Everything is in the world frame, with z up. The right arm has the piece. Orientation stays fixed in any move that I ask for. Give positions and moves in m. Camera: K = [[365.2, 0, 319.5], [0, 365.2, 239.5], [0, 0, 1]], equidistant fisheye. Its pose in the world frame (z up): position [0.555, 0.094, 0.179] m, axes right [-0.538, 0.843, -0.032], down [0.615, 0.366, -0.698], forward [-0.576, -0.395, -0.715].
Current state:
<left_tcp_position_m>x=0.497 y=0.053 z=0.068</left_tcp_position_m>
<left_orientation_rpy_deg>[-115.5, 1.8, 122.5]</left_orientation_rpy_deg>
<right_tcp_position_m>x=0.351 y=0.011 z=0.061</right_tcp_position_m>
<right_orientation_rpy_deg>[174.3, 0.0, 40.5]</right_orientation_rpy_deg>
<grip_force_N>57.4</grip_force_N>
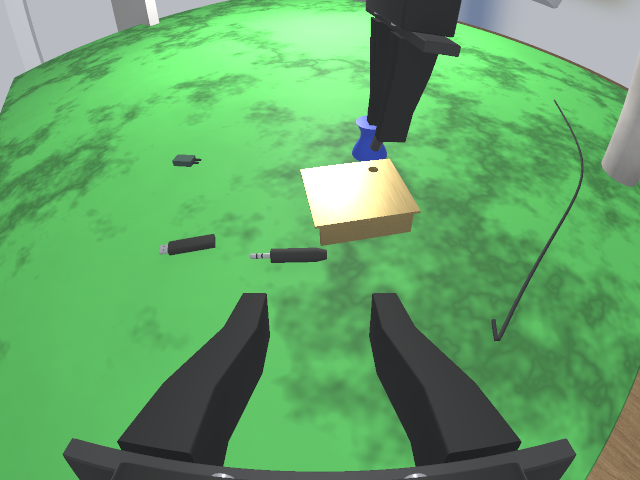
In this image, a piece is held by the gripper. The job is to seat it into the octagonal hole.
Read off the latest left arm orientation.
[-115.5, 1.8, 122.5]

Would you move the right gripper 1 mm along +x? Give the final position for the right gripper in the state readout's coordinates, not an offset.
x=0.352 y=0.011 z=0.061
